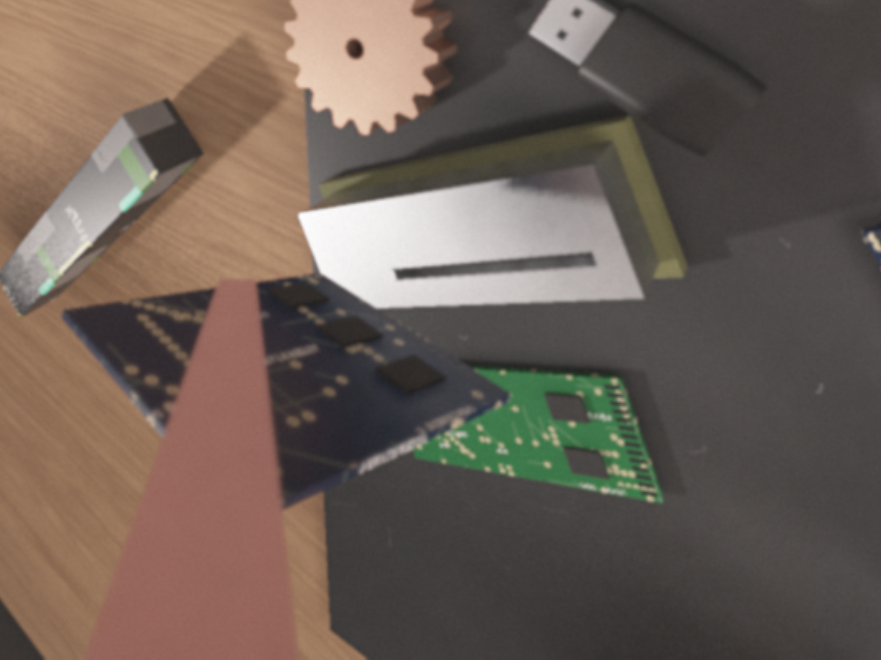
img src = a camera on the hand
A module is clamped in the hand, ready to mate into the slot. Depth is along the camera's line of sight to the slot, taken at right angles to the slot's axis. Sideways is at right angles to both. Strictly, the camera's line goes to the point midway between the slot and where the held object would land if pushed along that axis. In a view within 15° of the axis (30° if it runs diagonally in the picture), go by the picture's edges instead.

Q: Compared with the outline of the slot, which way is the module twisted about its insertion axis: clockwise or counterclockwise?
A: It's twisted clockwise.
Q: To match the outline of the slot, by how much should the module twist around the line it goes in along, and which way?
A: Anticlockwise, 29.1°.
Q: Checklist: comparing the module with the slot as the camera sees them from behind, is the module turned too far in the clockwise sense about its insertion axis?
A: Yes
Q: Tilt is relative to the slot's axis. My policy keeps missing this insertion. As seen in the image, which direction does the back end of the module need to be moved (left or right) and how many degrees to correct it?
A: Right, 17.4 degrees
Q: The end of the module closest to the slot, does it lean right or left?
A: It leans right.
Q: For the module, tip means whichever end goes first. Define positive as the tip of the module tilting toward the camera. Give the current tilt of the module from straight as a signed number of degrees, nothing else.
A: -12.3
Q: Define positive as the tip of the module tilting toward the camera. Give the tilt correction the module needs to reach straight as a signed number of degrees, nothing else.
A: 12.3
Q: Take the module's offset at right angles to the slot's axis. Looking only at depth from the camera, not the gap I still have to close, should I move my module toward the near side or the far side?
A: Toward the near side.
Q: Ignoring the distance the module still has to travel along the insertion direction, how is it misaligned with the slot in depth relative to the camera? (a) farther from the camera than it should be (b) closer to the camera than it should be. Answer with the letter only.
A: a
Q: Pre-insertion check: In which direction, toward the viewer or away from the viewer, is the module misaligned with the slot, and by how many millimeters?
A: Away from the viewer, 6.3 mm
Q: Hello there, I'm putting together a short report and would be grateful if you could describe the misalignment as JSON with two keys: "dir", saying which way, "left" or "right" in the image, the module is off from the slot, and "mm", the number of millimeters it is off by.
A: {"dir": "left", "mm": 3.3}
